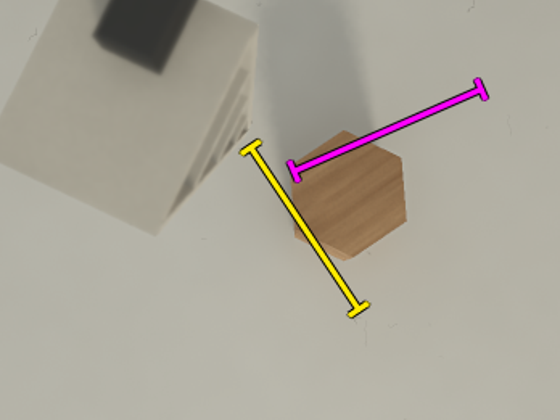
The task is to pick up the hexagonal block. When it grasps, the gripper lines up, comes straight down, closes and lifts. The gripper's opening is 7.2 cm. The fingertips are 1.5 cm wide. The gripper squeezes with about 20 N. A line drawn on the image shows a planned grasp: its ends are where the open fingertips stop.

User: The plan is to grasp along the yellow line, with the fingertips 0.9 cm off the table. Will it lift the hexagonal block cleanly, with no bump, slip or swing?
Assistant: Yes.
